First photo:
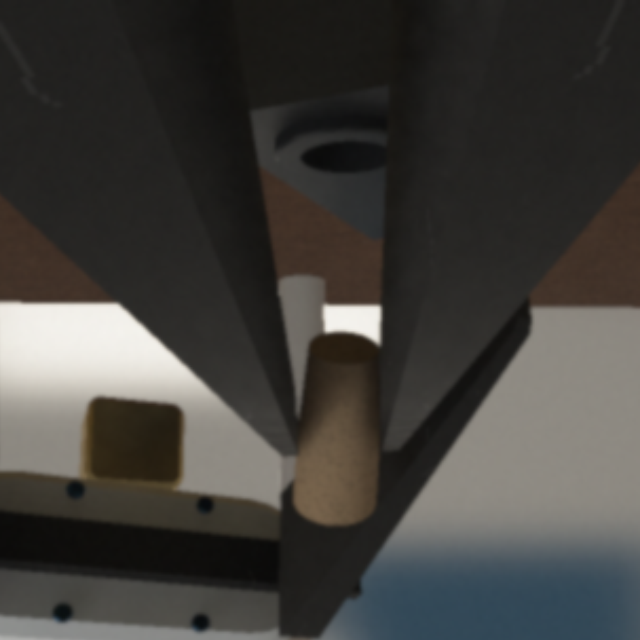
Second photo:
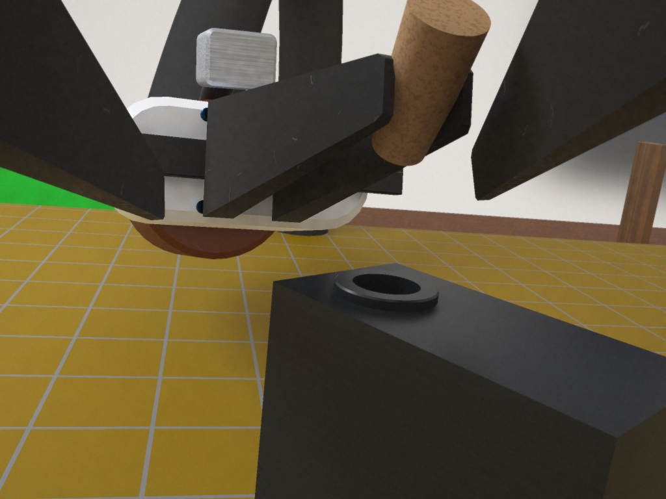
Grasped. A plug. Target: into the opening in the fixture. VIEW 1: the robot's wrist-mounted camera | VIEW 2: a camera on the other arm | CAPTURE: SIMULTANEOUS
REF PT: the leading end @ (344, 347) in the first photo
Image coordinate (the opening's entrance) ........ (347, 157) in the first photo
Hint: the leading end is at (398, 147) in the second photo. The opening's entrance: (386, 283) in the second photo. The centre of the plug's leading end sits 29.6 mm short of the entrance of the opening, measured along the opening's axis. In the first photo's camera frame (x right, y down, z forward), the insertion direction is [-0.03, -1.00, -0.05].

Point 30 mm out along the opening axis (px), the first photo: (352, 349)
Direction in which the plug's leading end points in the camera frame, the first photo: [0.07, -0.79, -0.61]
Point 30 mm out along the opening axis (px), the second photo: (404, 145)
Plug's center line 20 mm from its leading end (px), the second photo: (429, 64)
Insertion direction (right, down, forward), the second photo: [-0.10, 0.97, 0.24]
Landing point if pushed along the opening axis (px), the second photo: (381, 284)
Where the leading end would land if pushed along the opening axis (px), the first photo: (339, 158)
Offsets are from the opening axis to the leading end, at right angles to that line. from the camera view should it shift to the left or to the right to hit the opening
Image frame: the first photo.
to the right
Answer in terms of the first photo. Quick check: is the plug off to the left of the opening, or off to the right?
It's off to the left.
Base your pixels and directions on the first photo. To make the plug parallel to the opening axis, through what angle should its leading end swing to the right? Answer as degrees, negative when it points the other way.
-5
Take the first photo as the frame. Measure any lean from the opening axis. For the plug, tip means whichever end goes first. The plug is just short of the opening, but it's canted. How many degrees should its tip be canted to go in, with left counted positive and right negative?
+5°
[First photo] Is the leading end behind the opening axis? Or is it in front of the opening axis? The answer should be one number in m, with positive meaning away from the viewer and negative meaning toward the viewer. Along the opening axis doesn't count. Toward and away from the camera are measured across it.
0.000
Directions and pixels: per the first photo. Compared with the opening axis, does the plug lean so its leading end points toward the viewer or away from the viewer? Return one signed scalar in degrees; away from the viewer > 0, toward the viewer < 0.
-35
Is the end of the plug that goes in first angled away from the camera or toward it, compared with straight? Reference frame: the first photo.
toward
